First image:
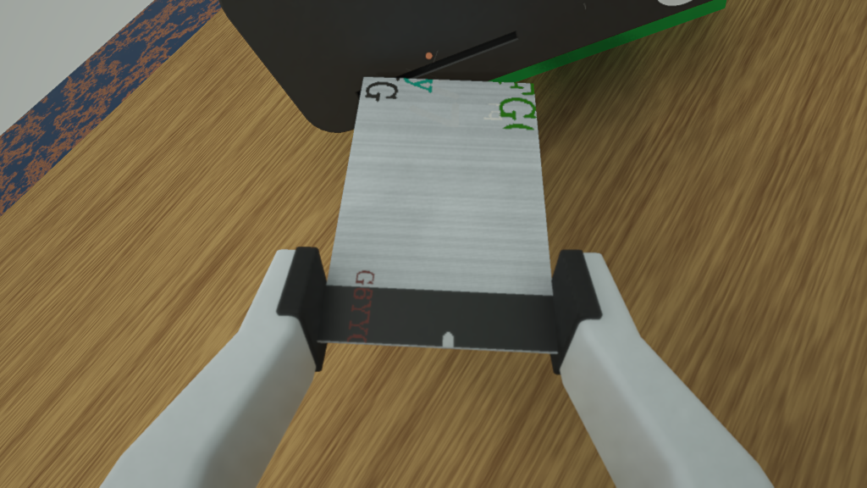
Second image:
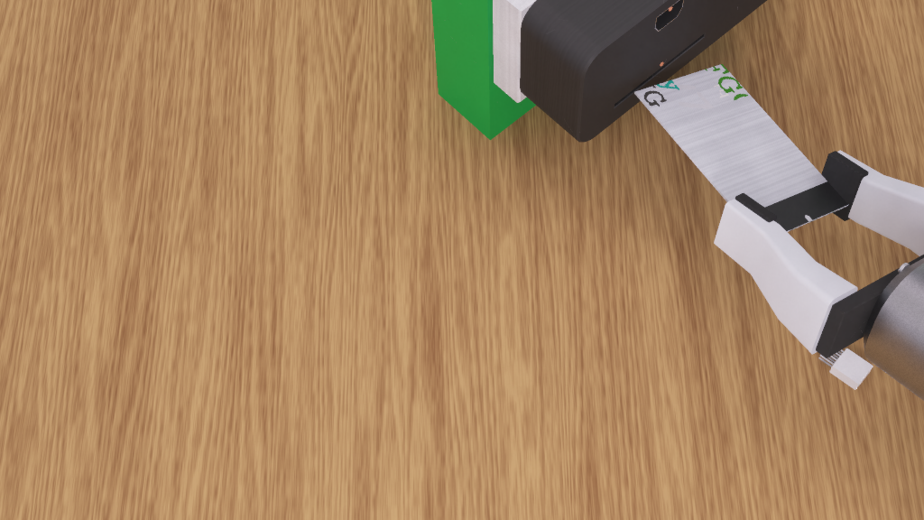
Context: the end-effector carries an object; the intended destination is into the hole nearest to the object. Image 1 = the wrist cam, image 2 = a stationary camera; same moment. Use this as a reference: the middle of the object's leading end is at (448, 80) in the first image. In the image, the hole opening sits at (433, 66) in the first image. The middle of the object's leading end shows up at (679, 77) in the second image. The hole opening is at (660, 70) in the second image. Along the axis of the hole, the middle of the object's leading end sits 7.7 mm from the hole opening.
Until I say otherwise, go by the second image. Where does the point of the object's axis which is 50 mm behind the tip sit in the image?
(751, 160)
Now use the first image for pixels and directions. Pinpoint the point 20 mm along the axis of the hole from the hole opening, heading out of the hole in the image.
(439, 106)
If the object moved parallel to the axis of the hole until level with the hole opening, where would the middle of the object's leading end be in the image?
(446, 66)
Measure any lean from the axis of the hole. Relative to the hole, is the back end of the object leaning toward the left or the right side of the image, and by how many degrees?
Toward the left side, 8 degrees
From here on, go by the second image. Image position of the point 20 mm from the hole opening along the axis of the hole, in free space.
(694, 97)
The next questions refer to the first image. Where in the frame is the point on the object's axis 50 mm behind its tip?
(442, 212)
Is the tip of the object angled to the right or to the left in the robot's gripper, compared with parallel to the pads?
right
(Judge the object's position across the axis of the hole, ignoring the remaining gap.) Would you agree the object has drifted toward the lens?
No
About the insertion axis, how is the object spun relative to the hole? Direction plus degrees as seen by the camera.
CW 20°
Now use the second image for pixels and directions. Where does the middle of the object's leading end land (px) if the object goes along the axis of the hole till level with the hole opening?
(666, 67)
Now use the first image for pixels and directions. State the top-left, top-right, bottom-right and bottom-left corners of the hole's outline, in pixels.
(356, 92), (515, 31), (517, 38), (359, 98)
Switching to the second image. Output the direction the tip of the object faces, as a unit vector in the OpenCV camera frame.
[-0.55, -0.75, 0.38]
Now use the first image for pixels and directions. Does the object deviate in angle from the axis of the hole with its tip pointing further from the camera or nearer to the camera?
nearer
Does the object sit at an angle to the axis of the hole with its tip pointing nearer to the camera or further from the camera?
nearer
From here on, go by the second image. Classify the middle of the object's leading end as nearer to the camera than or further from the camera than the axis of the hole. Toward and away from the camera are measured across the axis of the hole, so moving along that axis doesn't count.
further
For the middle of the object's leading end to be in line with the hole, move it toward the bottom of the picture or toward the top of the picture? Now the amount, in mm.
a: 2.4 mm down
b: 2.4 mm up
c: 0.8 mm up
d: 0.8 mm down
a
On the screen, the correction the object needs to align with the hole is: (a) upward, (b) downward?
(b) downward
